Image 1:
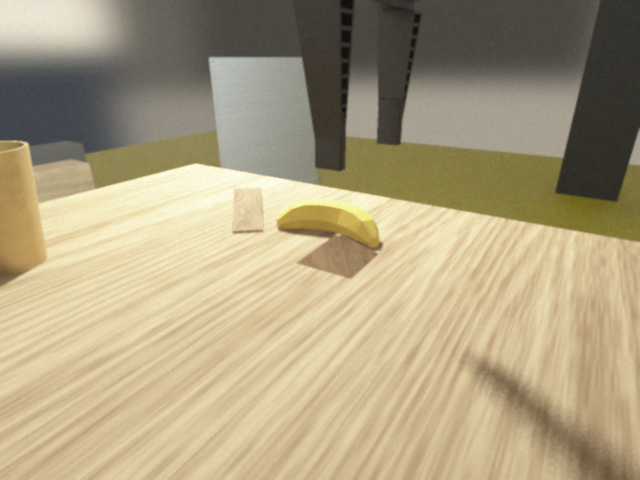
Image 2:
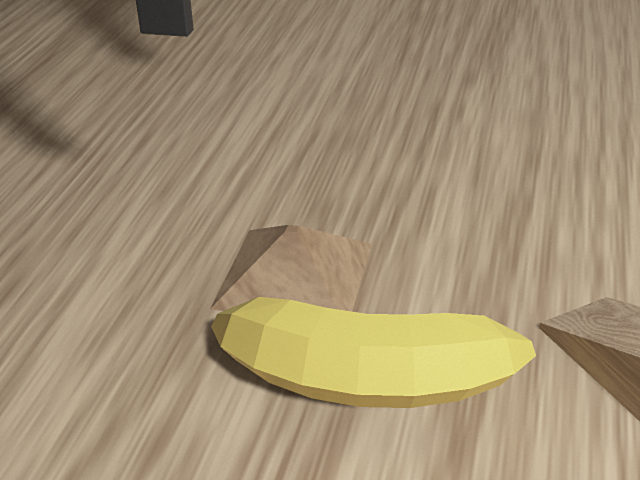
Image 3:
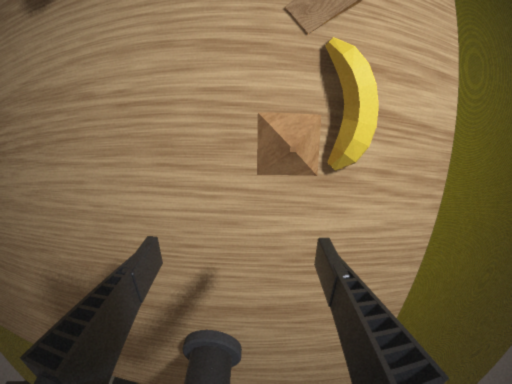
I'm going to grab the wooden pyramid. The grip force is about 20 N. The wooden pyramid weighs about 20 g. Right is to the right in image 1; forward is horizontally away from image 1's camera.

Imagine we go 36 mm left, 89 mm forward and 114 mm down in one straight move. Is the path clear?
No.
